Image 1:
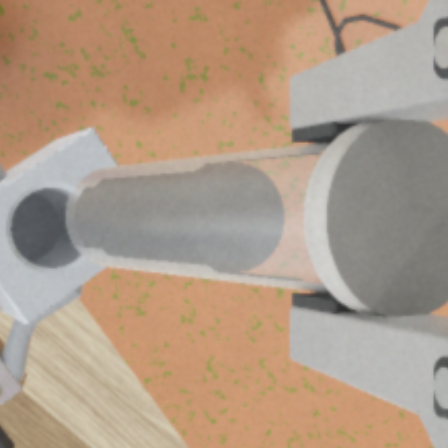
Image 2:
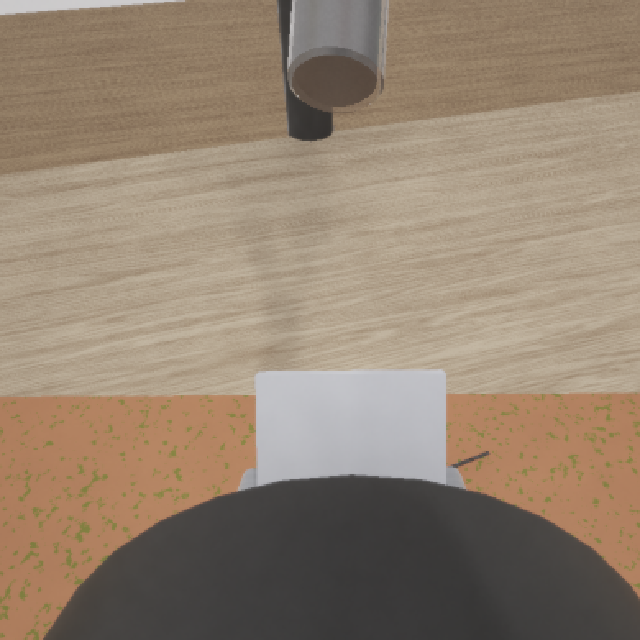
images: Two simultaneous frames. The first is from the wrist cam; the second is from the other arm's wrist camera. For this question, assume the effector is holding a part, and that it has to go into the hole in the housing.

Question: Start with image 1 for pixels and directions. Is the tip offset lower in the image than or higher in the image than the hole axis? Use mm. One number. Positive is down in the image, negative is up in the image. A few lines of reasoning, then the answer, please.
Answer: Tip at [113, 217], hole at [53, 227]
Gap along the axis ≈ 69.0 mm
Pushed straight in, it lands at [53, 217]
Its miss has a component of 10.7 px up in the image
Scale that way ≈ 3.35 px/mm
Offset = 10.7 / 3.35 = 3.2 mm
Answer: -3.2
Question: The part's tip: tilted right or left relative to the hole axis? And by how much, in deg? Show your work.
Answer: Tip at [113, 217]
50 mm back along its center line: [210, 217]
If it were straight, that would be at [181, 216]
The difference has a component of 29.5 px right
At about 4.99 px/mm, that's 29.5 / 4.99 = 5.9 mm
Its rear end leans asin(5.9 / 50) = 7° that way, so its tip points left
Answer: 7° left
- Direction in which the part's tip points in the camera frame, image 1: [-0.57, 0.00, 0.82]
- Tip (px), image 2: [335, 86]
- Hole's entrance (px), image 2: [349, 371]
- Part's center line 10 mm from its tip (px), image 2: [338, 47]
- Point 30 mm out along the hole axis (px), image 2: [348, 246]
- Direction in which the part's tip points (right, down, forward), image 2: [-0.06, 1.00, -0.07]
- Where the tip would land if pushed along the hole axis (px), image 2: [338, 371]
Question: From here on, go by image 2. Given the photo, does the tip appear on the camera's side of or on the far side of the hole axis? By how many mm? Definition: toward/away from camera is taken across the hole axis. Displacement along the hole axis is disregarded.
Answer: 1.7 mm to the far side
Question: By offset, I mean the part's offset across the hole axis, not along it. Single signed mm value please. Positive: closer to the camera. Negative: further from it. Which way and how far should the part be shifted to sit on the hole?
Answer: 1.7
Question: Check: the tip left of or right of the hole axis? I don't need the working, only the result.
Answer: Left
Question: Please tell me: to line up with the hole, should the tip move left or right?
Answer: Right
